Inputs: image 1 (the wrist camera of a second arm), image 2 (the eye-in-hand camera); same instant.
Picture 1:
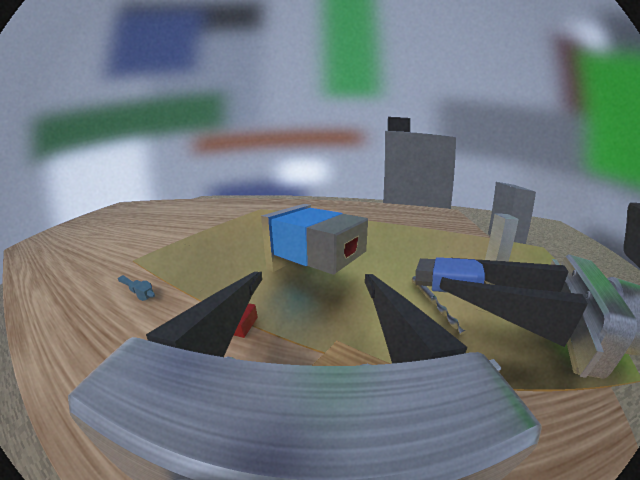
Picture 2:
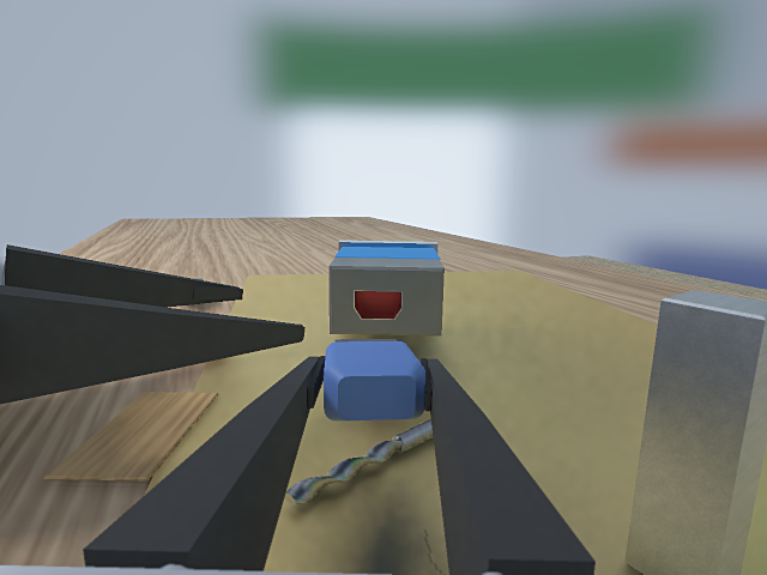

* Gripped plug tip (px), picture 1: x=417, y=272
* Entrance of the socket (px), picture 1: x=351, y=247
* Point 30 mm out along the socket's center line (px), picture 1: x=383, y=255
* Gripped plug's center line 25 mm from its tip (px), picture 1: x=449, y=274
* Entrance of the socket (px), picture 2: x=377, y=305
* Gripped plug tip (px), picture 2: x=365, y=356
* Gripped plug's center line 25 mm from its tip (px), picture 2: x=370, y=374
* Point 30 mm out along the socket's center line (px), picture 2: x=375, y=321
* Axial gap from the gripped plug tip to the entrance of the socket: 6.1 cm
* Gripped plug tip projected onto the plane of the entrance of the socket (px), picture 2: x=372, y=314
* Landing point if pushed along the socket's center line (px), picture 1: x=349, y=253
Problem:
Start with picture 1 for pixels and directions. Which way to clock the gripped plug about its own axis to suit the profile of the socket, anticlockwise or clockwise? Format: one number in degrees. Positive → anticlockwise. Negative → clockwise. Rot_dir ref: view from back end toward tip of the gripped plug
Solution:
0
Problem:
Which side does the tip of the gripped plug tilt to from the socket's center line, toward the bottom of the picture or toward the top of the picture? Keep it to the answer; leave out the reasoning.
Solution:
Down
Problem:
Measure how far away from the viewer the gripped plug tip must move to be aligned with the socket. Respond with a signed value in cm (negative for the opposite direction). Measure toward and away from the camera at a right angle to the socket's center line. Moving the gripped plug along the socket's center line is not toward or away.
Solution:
0.0
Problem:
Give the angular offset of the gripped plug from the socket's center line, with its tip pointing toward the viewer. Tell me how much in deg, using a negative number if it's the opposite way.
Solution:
3
